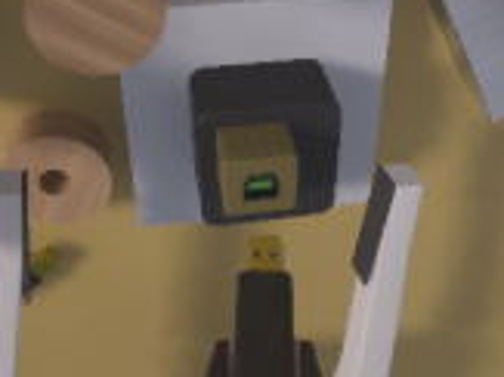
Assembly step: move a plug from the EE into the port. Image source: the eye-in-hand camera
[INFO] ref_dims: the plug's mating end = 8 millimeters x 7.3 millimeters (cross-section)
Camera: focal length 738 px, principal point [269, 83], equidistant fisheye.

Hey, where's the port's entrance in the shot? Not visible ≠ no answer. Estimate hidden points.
[261, 187]
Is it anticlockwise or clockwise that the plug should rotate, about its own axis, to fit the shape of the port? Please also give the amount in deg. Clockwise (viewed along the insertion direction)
Unclear from this view: somewhere between 9 degrees clockwise and 26 degrees anticlockwise. A closer look or another angle would help.
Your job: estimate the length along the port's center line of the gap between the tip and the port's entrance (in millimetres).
42.0 mm
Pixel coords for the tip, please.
[265, 246]
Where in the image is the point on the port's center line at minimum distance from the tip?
[291, 305]
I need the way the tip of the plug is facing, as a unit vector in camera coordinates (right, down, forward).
[0.00, -0.56, 0.83]
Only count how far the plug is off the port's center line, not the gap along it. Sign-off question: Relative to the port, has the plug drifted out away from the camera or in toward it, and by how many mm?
In toward the camera, 22.1 mm
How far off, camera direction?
22.1 mm too close to the camera.
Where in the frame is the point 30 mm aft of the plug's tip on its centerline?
[264, 363]
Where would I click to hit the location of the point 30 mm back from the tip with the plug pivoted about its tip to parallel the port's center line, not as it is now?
[292, 361]
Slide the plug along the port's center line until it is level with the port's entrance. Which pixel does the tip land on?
[237, 127]
